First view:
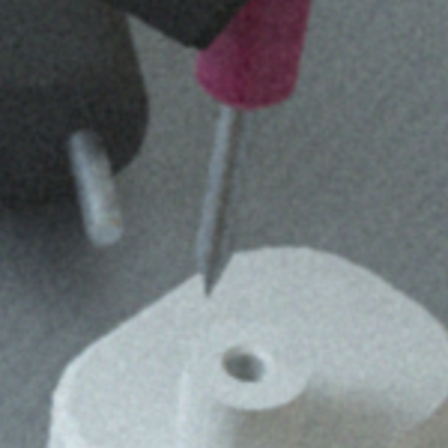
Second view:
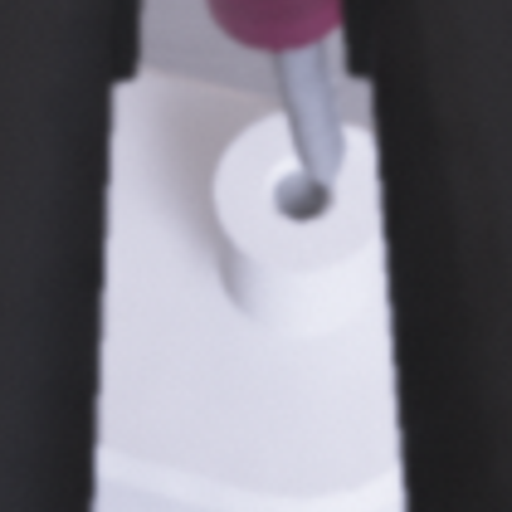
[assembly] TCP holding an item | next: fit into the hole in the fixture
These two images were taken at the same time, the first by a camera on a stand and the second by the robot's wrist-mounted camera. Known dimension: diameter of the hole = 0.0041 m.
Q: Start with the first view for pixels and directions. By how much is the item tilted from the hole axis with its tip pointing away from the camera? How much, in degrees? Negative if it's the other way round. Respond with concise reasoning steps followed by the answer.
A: Tip at (207, 295)
30 mm back along its center line: (251, 44)
If it were straight, that would be at (237, 67)
The difference has a component of 26.4 px farther from the camera
At about 7.03 px/mm, that's 26.4 / 7.03 = 3.8 mm
Its back end leans asin(3.8 / 30) = 7° that way, so its tip points closer to the camera
So: -7

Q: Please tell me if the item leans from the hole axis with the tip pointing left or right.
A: Left

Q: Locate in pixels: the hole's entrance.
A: (247, 363)

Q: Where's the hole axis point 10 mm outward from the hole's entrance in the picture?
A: (257, 292)

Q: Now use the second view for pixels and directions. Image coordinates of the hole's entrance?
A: (301, 190)

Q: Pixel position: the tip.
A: (330, 187)

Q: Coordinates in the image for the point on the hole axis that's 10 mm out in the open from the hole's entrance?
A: (302, 119)

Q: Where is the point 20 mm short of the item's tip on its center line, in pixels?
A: (294, 35)

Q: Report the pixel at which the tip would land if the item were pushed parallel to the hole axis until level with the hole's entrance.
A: (328, 248)

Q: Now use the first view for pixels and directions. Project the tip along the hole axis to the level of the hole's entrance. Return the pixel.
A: (199, 358)

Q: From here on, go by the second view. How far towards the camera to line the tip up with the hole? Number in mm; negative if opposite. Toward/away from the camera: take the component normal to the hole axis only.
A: -4.3

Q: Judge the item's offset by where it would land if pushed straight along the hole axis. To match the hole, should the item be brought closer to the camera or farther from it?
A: Farther
